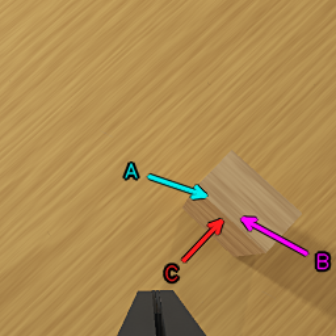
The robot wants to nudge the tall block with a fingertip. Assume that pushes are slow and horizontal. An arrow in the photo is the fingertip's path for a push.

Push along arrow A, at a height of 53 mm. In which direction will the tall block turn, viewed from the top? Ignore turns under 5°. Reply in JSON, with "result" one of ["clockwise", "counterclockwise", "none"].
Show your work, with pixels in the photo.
The push goes from (149, 176) to (204, 195).
In the photo, it goes mostly right.
The center of mass is at (232, 210). Projected to the push's height, it's at (239, 206).
The push's line passes through the center of mass.
Pushing right, through the center of mass, slides it with almost no turn.
Answer: {"result": "none"}
